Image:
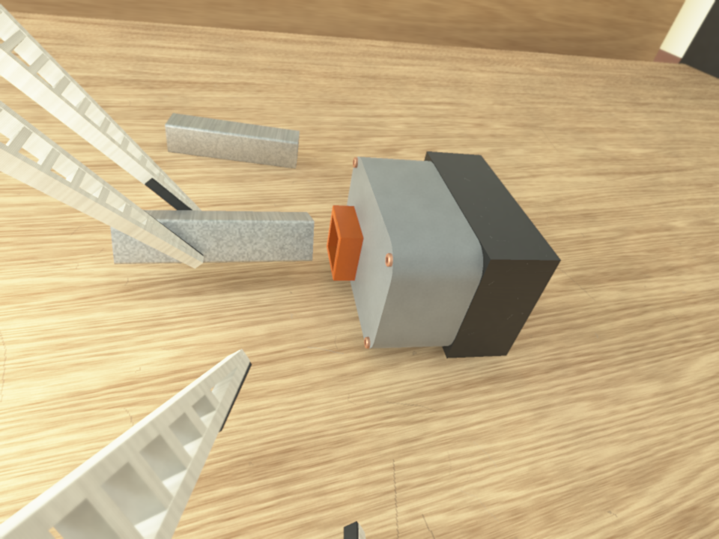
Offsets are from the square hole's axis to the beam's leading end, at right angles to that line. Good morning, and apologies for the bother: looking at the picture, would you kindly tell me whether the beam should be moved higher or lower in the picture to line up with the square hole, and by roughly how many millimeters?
Lower, by 3.0 mm
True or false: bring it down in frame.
True
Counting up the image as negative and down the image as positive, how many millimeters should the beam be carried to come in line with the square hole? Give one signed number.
+3.0 mm
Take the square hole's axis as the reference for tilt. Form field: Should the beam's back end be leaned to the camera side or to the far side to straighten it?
The back end should be leaned 3° to the far side.
